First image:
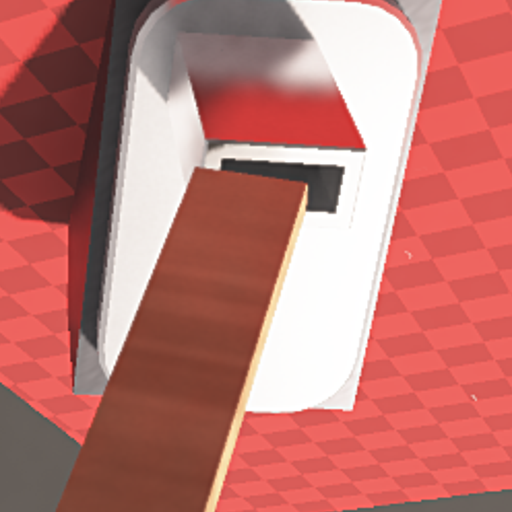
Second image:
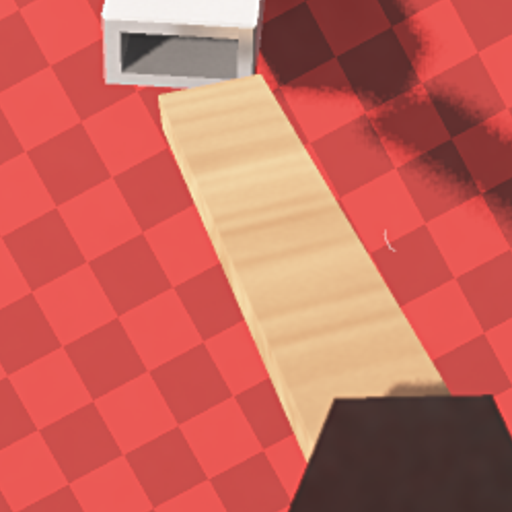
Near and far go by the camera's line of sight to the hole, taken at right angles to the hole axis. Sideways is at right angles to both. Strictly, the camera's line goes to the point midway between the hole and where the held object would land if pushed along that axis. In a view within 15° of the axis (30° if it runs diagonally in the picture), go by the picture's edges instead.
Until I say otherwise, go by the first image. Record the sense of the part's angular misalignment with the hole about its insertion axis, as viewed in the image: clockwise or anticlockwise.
anticlockwise
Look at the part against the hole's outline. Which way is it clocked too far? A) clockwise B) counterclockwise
B
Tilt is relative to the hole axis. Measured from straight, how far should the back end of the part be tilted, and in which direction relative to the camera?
5°, toward the camera
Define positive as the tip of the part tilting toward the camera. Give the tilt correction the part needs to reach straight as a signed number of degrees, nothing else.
-5
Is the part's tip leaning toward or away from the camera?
It's leaning toward the camera.
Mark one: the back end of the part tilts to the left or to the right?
left
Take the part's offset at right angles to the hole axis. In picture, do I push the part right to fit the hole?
Yes
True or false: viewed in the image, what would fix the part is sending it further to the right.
True
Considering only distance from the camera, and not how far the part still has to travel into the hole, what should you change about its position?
Move it farther from the camera
